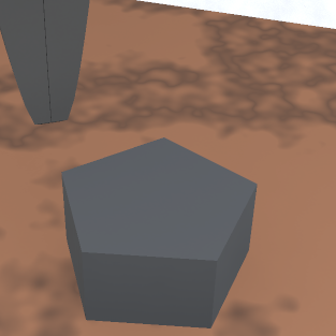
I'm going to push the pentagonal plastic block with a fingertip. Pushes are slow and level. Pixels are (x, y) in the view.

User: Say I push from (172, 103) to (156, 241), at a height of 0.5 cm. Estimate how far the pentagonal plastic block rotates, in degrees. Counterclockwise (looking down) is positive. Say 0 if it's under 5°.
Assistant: 0
